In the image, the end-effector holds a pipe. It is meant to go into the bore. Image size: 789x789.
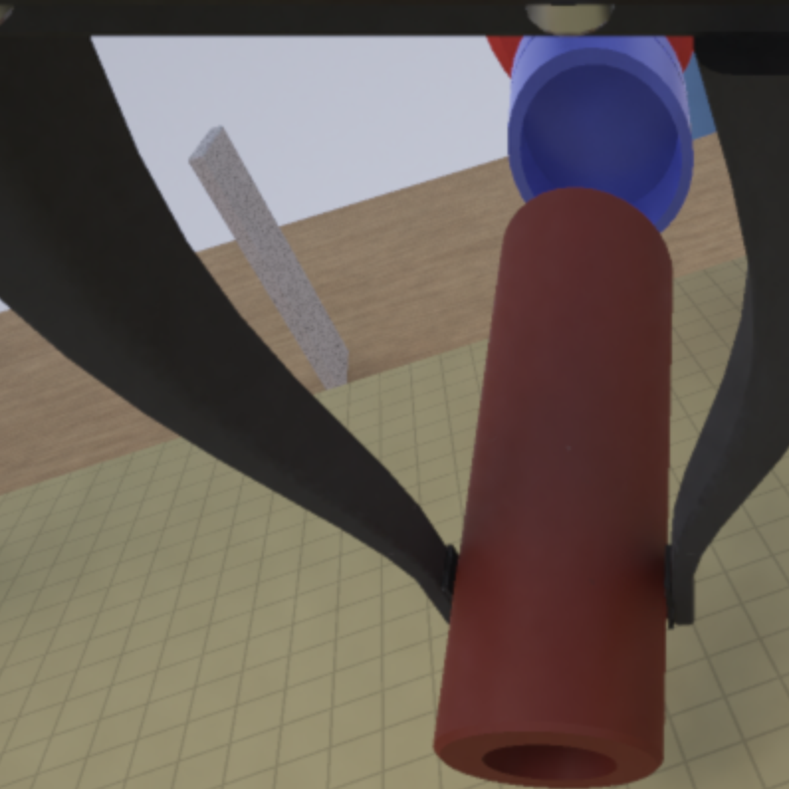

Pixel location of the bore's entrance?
x=602, y=161
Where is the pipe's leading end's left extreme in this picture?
x=502, y=263
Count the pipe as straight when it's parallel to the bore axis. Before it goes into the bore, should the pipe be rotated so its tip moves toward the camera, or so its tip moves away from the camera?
It should be rotated so its tip moves away from the camera.
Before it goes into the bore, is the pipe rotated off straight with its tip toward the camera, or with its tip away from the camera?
It's rotated with its tip toward the camera.
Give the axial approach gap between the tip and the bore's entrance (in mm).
35.9 mm
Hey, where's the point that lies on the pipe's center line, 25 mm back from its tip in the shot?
x=581, y=361
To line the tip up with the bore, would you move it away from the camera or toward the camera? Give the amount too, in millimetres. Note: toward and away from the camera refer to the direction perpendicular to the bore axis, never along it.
toward, 3.2 mm
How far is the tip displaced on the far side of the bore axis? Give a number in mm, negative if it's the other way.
3.2
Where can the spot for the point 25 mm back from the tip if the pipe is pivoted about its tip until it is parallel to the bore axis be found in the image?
x=589, y=353
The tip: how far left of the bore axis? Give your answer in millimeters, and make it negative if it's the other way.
3.5
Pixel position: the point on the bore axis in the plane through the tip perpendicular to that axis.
x=604, y=259
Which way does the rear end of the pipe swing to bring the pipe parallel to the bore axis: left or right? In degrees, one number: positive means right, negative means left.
4
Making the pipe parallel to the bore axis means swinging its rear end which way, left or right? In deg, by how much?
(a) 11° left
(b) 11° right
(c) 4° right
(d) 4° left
c
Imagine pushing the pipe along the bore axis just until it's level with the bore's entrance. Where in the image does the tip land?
x=587, y=175
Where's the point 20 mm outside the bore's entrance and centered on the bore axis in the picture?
x=603, y=213
